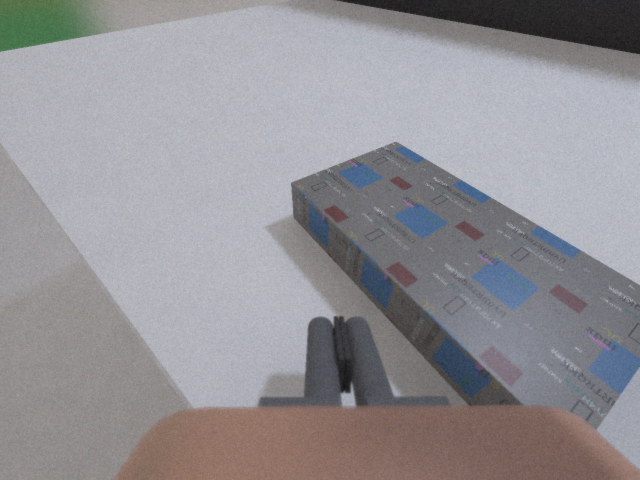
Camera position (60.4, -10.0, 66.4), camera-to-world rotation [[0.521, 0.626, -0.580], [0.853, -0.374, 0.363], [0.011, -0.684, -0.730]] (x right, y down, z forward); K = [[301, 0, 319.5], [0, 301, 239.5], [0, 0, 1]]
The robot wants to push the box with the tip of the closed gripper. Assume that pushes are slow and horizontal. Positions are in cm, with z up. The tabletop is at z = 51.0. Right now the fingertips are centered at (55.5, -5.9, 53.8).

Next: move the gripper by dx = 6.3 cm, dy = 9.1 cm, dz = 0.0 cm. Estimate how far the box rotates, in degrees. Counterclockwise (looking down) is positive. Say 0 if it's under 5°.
28

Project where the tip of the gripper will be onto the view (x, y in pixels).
(592, 346)

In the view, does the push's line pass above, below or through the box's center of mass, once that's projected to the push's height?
Below it
